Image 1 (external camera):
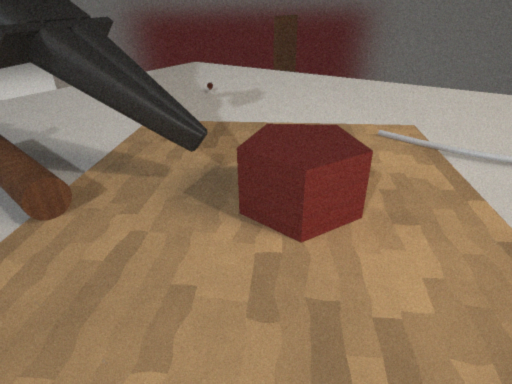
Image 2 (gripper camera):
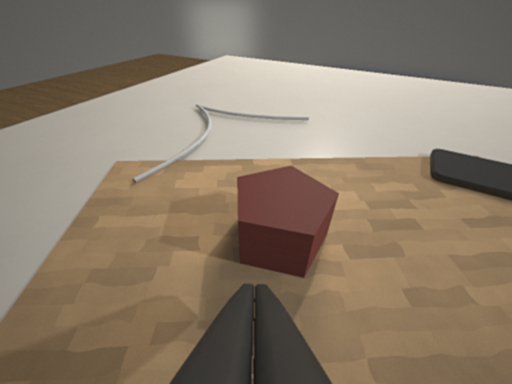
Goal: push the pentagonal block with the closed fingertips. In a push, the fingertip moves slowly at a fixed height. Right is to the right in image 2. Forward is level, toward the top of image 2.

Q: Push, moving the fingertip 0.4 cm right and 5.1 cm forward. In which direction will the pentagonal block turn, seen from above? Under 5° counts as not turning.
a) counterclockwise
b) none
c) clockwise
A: c

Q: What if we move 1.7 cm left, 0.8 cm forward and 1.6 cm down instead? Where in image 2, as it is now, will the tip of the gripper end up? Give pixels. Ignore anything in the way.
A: (225, 298)

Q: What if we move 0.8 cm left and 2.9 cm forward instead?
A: (241, 251)

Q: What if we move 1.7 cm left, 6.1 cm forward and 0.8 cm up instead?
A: (230, 206)

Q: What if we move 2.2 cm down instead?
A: (254, 318)
